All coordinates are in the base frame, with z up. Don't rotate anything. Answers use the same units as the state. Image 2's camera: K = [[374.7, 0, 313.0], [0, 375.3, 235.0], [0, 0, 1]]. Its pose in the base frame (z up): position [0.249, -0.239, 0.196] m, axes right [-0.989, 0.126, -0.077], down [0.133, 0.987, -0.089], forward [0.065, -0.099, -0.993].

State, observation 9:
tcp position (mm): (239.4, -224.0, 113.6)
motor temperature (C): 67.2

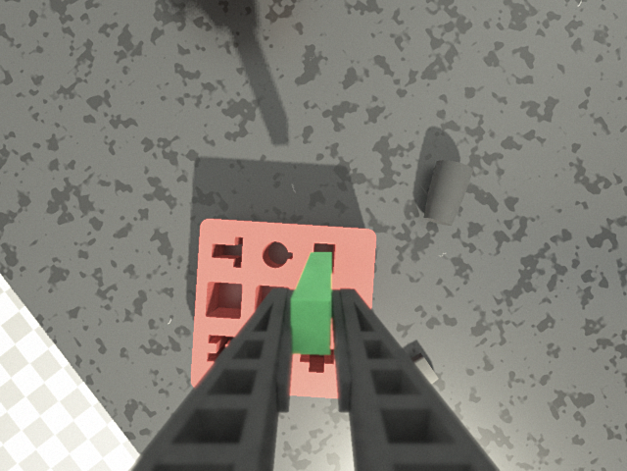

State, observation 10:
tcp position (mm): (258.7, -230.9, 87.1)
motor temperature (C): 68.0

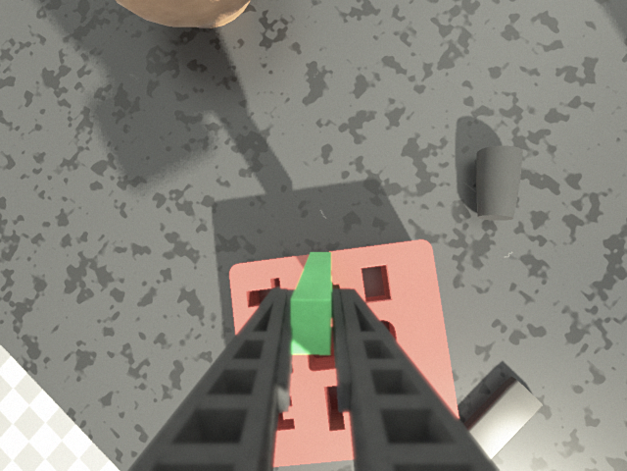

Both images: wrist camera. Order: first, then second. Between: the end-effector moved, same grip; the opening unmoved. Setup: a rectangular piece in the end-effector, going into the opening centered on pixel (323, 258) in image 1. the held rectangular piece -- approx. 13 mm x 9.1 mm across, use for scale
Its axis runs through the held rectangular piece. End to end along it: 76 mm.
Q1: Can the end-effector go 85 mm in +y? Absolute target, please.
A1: (258.7, -145.9, 87.1)
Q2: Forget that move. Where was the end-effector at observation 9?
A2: (239.4, -224.0, 113.6)
